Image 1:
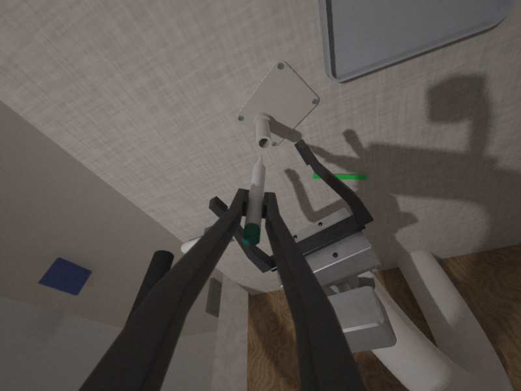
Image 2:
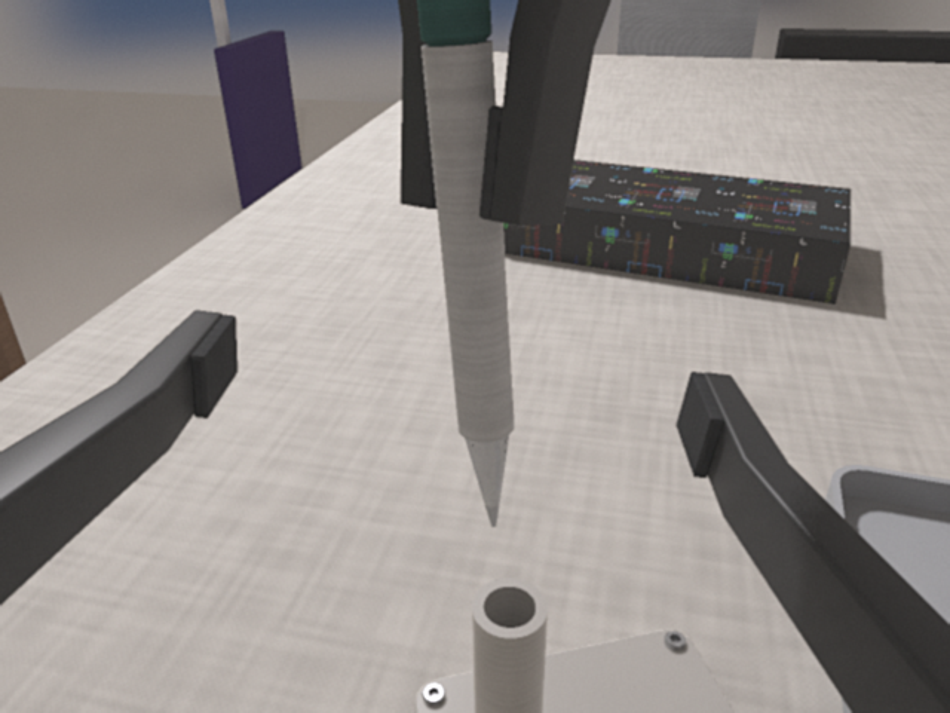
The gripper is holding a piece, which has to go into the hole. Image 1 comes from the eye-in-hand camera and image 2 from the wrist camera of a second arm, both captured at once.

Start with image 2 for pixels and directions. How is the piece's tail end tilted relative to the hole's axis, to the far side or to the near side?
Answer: far side
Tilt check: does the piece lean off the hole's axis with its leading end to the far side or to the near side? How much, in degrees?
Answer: 5° to the near side
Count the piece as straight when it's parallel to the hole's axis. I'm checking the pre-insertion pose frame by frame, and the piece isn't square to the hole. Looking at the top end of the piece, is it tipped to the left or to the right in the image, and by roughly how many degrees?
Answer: To the left, about 3°
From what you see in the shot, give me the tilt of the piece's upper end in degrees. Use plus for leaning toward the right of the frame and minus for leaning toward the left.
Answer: -3°
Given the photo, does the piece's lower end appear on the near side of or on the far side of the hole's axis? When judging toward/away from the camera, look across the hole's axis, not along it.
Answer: far side
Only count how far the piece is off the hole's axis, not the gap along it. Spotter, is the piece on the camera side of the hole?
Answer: No
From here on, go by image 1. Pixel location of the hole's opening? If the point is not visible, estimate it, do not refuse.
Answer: (264, 143)
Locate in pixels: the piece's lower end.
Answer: (261, 155)
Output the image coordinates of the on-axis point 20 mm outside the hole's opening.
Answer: (265, 154)
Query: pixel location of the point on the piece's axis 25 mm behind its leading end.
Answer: (259, 170)
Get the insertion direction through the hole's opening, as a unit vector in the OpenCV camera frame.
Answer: [-0.03, -0.69, 0.72]
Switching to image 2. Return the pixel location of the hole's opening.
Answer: (509, 606)
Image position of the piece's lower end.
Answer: (493, 525)
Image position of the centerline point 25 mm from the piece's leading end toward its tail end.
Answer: (485, 410)
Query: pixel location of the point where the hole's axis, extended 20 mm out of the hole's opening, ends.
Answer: (510, 532)
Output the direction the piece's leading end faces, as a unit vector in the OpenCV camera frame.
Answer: [0.07, 0.90, 0.44]
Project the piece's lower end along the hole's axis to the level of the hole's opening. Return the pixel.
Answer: (493, 600)
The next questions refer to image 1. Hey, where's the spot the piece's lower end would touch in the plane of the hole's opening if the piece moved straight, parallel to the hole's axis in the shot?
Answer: (260, 143)
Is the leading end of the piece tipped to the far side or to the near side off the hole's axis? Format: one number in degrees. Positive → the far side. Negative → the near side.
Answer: 2
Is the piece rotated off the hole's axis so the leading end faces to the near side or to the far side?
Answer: far side
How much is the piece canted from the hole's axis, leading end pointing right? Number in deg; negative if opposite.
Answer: 5
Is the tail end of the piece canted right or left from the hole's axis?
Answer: left
